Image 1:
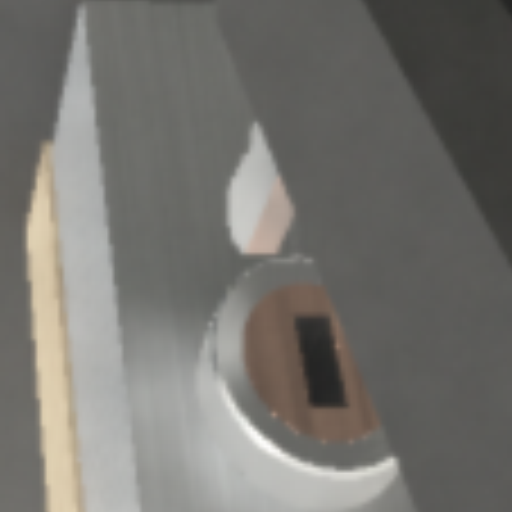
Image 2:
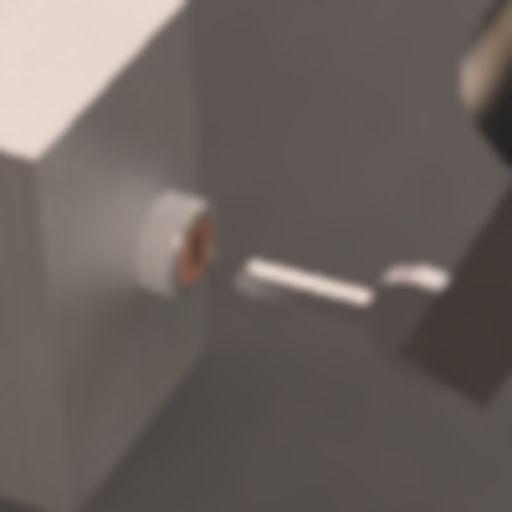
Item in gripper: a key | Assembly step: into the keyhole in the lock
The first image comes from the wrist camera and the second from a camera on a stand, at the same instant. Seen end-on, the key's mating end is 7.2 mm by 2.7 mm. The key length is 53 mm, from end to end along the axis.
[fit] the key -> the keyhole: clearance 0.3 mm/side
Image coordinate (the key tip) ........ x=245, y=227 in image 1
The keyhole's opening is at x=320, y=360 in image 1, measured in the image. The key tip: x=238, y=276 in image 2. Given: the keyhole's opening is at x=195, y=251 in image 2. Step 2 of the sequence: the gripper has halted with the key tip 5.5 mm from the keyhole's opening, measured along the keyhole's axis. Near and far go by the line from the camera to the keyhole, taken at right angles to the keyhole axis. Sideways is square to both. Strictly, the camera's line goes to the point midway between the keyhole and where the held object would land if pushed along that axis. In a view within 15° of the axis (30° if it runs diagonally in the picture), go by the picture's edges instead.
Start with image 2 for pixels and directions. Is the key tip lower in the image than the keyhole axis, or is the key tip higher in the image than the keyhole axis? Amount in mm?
2.3 mm lower

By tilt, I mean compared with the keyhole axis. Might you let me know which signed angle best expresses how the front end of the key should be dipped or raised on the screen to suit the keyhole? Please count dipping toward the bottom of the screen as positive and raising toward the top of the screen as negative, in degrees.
-1.8°

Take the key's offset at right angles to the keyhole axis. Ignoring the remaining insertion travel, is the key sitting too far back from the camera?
Yes.

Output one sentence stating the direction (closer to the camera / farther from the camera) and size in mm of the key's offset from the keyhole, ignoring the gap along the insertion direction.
The key is 10.4 mm farther from the camera.

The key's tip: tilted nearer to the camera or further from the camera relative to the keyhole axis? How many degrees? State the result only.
1.7° further

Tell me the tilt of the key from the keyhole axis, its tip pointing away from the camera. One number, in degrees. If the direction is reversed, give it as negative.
1.7

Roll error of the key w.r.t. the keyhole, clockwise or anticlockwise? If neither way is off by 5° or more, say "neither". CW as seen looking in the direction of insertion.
neither
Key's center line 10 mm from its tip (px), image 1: x=267, y=175
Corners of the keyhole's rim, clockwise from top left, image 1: x=292, y=314, x=329, y=315, x=348, y=408, x=310, y=407
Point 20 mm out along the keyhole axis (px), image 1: x=371, y=252
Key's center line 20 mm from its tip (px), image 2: x=332, y=302
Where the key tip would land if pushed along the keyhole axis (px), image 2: x=212, y=268
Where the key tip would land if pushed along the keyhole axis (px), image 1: x=234, y=256
